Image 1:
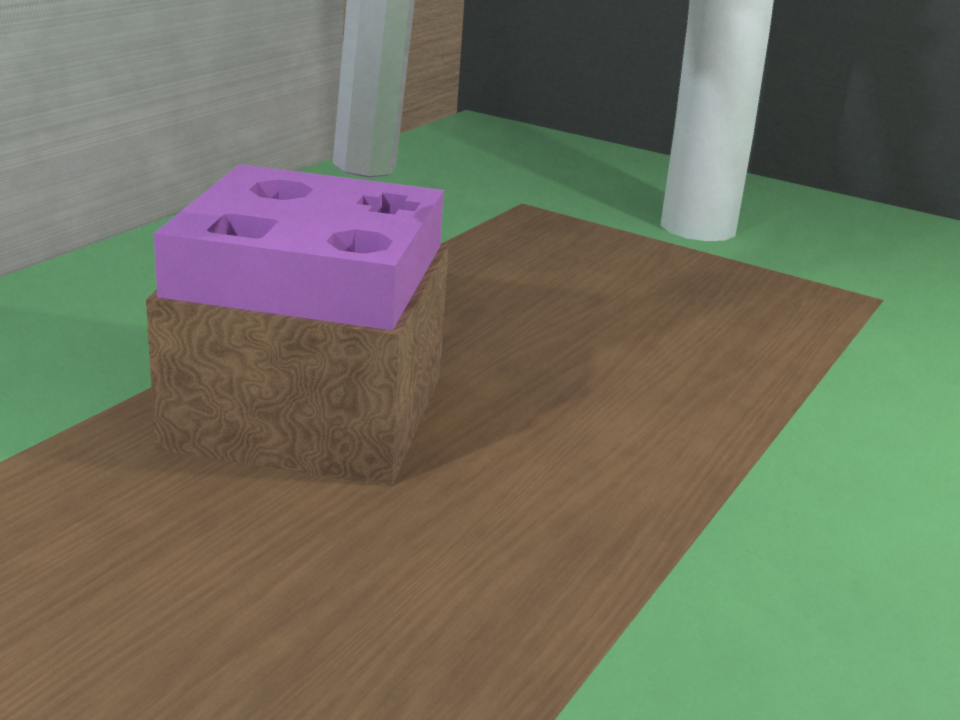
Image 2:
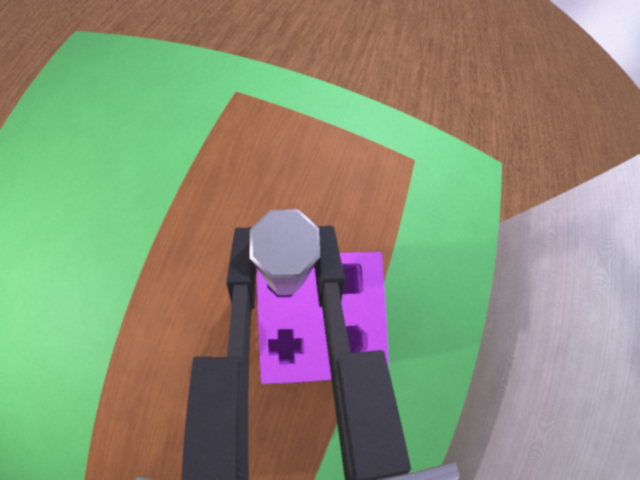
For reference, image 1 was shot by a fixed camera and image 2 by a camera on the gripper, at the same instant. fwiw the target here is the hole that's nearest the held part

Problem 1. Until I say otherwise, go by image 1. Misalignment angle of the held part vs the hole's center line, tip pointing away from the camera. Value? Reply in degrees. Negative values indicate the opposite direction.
1

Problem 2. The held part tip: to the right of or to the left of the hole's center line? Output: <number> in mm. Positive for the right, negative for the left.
1.0

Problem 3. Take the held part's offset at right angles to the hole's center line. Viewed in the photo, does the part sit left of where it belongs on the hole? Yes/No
No

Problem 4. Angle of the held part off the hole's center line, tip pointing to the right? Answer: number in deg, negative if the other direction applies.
-4

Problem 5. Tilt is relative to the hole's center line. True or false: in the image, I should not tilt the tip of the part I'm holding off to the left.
True

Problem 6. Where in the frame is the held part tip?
(364, 167)

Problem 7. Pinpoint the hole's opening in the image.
(359, 241)

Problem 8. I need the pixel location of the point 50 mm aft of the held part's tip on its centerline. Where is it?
(374, 63)

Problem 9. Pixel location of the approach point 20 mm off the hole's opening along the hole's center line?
(361, 202)

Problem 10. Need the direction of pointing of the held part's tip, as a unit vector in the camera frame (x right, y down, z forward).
[-0.14, 0.88, 0.46]

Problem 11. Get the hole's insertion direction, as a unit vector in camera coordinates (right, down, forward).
[-0.07, 0.89, 0.45]

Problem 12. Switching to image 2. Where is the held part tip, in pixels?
(285, 277)

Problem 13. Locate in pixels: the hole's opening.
(283, 280)

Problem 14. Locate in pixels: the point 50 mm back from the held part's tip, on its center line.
(285, 267)

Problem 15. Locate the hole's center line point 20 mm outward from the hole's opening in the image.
(285, 278)

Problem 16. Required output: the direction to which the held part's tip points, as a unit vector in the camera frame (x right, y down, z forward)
[-0.10, 0.25, 0.96]

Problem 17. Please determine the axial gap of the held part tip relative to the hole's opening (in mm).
37.4 mm

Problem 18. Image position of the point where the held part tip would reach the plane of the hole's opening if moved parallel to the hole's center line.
(282, 281)

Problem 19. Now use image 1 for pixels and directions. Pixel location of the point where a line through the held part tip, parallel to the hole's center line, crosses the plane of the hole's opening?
(361, 240)
